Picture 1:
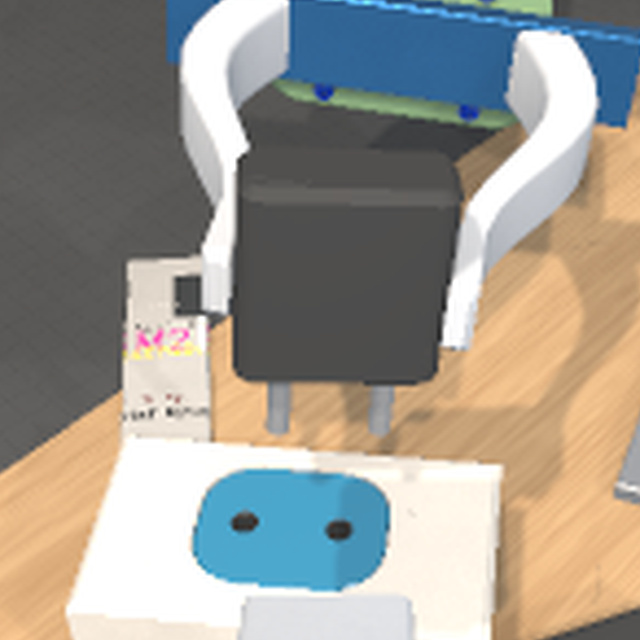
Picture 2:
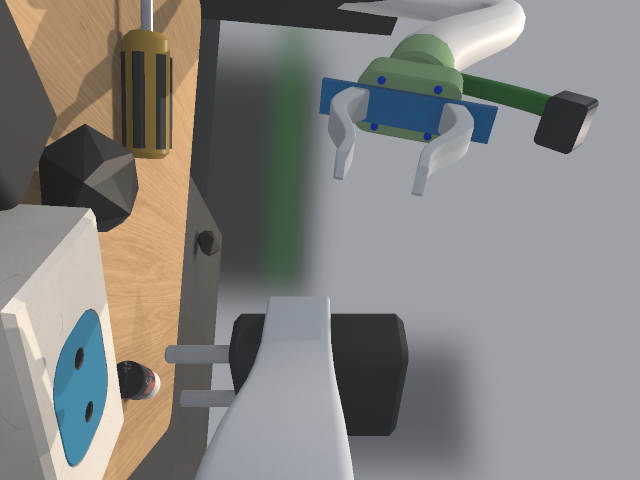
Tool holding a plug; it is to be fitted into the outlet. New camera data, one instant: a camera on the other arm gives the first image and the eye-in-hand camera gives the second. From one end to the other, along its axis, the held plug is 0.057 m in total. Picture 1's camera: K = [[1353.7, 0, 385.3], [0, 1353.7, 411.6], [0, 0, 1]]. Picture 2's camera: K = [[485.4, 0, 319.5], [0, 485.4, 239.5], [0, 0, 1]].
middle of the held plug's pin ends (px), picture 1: (328, 429)
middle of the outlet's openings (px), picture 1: (292, 525)
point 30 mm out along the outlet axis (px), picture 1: (283, 420)
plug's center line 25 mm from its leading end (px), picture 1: (337, 326)
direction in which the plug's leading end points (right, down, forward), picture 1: [-0.09, 0.74, 0.67]
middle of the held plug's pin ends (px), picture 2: (174, 377)
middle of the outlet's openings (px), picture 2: (84, 386)
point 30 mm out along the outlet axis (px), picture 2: (199, 388)
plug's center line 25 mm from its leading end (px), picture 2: (272, 377)
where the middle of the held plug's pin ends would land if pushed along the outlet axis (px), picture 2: (74, 374)
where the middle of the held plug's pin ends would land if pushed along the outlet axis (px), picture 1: (332, 514)

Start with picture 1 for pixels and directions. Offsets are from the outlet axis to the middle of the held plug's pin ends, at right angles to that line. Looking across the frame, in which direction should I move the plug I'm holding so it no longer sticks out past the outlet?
To the left.

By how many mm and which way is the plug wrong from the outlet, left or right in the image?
8.2 mm right

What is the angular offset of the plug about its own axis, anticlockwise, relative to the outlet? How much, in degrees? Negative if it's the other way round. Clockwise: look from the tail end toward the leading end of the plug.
11

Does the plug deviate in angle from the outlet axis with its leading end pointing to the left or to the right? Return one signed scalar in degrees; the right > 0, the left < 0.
-6

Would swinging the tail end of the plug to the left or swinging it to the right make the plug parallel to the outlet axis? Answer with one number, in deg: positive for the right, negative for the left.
-6

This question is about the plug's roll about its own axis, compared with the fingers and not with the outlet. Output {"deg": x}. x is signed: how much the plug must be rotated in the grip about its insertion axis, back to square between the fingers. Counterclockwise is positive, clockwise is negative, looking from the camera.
{"deg": -12}

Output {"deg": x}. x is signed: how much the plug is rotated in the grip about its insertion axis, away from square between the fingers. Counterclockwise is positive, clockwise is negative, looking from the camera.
{"deg": 12}

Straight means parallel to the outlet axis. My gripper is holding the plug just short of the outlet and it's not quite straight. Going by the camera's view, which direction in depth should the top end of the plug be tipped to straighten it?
Toward the camera

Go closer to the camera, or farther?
Closer.

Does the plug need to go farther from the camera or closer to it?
Closer to the camera, by 2.2 mm.
